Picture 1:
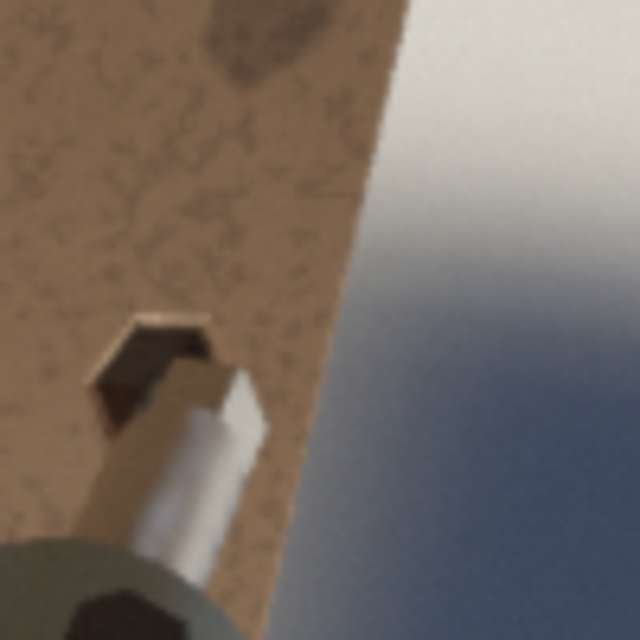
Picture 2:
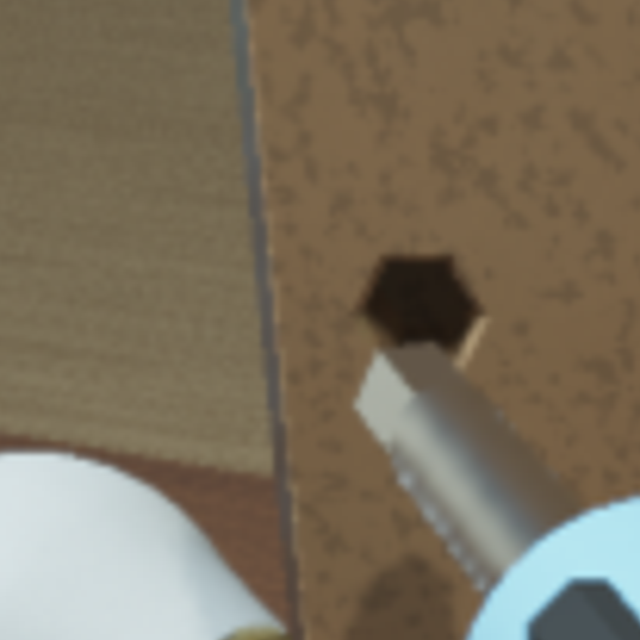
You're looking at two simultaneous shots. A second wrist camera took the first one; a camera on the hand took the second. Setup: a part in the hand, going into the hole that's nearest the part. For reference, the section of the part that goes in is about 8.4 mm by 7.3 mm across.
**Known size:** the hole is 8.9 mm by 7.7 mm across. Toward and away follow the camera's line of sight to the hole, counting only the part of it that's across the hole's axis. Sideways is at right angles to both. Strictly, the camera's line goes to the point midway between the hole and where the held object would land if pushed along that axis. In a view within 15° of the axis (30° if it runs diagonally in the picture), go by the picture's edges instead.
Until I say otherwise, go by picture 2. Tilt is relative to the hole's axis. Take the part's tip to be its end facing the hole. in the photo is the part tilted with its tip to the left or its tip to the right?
left

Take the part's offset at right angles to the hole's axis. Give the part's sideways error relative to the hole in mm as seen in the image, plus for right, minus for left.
+1 mm

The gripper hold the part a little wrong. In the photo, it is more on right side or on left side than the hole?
Right side

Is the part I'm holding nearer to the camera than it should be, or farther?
It's farther than it should be.

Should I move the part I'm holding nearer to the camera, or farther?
I should move it nearer.
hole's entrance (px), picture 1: (161, 384)
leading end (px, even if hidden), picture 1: (199, 417)
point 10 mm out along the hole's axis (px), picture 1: (192, 443)
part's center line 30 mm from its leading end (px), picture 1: (118, 602)
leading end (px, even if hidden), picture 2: (409, 395)
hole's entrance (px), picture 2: (419, 317)
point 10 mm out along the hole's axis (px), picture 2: (407, 362)
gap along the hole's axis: 11 mm
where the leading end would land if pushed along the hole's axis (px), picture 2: (422, 345)
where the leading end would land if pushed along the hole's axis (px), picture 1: (165, 353)
